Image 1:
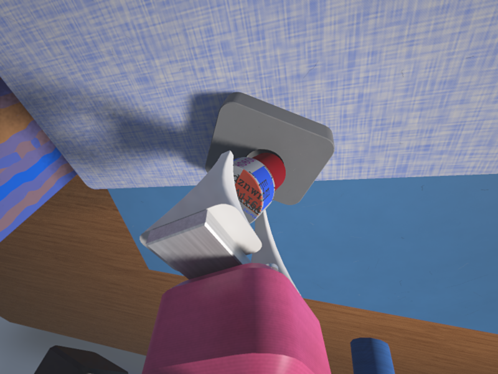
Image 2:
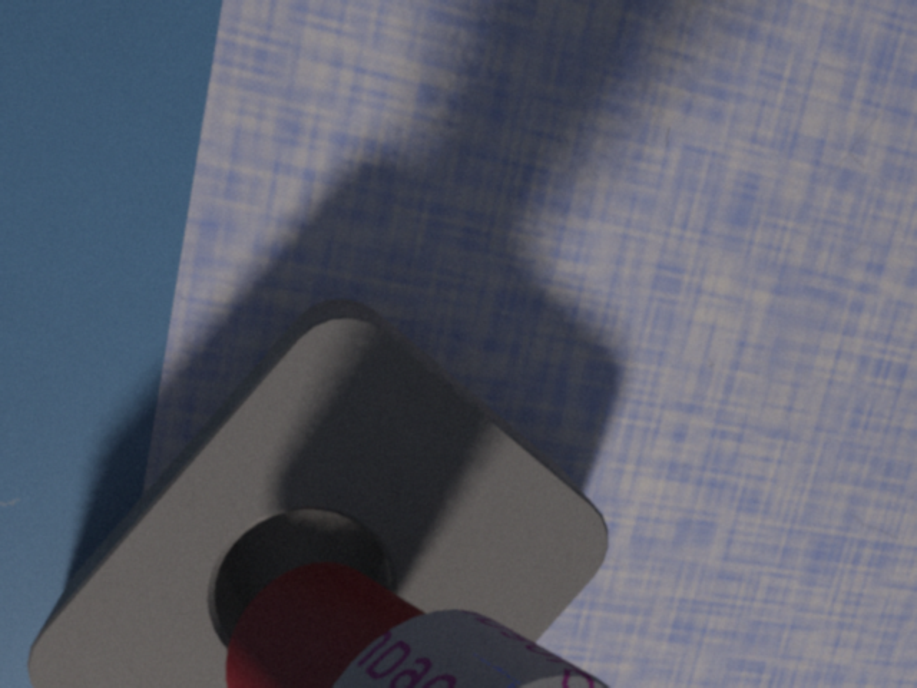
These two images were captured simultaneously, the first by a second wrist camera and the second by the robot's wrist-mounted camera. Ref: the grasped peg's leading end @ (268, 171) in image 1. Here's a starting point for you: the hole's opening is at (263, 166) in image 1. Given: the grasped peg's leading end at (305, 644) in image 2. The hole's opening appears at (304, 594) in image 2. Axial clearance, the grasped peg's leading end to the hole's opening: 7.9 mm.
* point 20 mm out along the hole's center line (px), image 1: (259, 182)
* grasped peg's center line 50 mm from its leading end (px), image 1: (239, 191)
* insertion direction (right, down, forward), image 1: [0.20, -0.65, 0.73]
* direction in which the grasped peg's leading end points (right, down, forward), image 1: [0.44, -0.31, 0.85]
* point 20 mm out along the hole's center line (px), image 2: (304, 656)
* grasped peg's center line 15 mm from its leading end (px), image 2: (345, 678)
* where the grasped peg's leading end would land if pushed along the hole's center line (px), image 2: (305, 620)
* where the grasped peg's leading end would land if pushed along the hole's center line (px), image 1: (269, 165)
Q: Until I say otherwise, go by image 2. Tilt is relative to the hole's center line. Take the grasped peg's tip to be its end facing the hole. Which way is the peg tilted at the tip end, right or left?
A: Left
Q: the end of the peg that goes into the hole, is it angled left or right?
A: left
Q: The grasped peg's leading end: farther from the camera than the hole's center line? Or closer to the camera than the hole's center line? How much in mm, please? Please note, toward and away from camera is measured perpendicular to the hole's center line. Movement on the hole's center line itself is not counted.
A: farther, 5.1 mm
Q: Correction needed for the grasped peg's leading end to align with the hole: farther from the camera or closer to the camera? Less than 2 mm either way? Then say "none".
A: closer
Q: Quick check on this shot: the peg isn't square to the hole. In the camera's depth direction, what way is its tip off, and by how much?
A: Away from the camera, 7°
